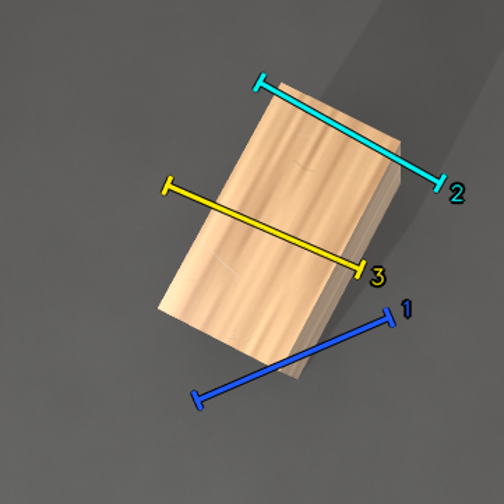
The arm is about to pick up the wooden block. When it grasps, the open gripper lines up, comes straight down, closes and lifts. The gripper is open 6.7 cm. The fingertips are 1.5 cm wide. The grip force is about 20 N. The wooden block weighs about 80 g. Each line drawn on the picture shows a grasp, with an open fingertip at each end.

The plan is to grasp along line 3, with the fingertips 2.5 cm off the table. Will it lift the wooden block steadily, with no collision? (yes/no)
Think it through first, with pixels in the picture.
Open fingertips: (167, 185) and (360, 269)
Way in: clear.
The fingers overlap it by 1.8 cm from their tips.
Width at the pads: 3.9 cm
Once gripped, the pads press on it head-on.
Weight: about 80 g
Center of mass: (290, 240), 0.1 cm horizontally from the middle of where it's gripped
The pads can hold that.
Answer: yes
